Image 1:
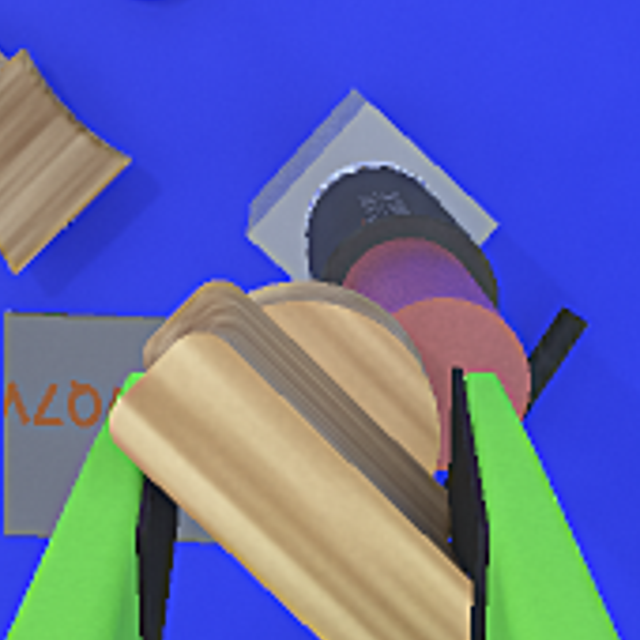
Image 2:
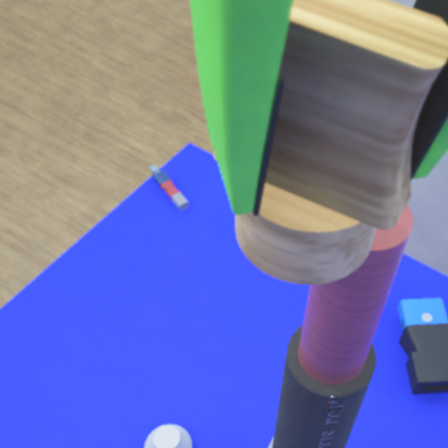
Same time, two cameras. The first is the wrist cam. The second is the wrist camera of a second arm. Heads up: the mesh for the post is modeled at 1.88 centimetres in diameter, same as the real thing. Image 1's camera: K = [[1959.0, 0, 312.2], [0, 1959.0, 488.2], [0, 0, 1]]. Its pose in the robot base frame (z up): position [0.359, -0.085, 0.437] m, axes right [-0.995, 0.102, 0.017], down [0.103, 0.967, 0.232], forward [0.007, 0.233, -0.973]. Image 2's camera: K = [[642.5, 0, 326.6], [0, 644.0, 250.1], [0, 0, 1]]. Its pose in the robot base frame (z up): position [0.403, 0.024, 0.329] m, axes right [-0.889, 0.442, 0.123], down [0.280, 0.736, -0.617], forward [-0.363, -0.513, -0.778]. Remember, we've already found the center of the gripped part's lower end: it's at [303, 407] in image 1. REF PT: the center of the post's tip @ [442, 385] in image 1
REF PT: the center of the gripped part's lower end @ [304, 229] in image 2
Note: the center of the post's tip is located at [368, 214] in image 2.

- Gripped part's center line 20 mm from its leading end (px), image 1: [302, 447]
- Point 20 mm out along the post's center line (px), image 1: [459, 422]
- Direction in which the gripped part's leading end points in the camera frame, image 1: [0.00, -0.23, 0.97]
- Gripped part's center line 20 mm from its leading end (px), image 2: [314, 154]
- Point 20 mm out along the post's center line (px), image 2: [387, 142]
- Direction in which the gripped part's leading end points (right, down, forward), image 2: [-0.11, 0.61, 0.78]
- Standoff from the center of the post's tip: 2 mm
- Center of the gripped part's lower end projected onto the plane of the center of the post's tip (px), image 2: [303, 235]
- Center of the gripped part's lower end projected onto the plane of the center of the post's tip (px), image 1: [303, 403]

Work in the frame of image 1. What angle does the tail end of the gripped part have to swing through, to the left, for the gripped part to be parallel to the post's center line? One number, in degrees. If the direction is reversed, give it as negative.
-1

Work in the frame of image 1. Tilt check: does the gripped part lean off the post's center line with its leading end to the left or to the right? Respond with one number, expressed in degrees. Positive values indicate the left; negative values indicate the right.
-1

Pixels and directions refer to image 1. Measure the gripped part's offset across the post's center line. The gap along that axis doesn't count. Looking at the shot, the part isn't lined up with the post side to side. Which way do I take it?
Right

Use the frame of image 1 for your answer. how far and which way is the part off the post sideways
15 mm left

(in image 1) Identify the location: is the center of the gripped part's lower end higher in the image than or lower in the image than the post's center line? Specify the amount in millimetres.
Lower, 2 mm

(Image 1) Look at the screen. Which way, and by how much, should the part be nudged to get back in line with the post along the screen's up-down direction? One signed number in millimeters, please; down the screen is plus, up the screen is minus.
-2 mm
